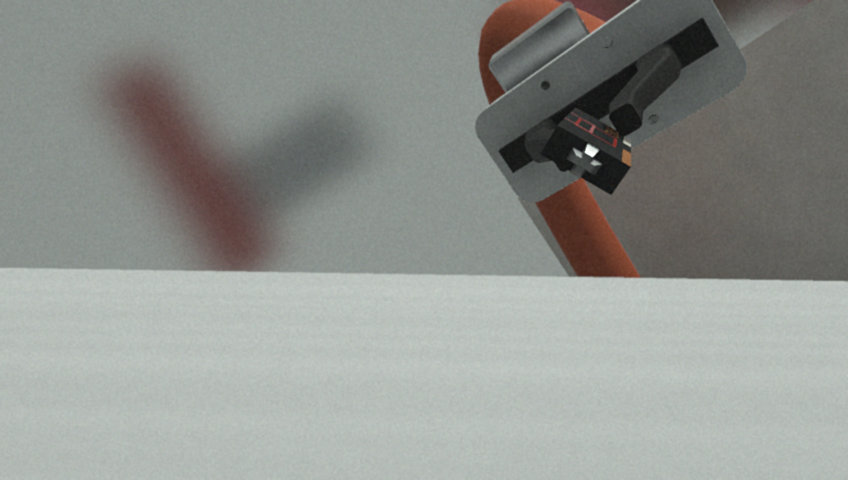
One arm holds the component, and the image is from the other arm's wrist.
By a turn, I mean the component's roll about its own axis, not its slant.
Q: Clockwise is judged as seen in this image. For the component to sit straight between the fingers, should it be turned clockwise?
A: yes

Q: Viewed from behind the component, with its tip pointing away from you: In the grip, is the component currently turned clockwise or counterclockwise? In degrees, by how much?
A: clockwise, 27.6 deg

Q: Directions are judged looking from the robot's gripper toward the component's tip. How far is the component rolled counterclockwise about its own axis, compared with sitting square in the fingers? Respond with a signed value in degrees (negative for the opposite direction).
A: -27.6

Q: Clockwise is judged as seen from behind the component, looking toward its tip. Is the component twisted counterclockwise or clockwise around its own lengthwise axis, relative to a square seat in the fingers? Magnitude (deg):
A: clockwise, 27.6 deg
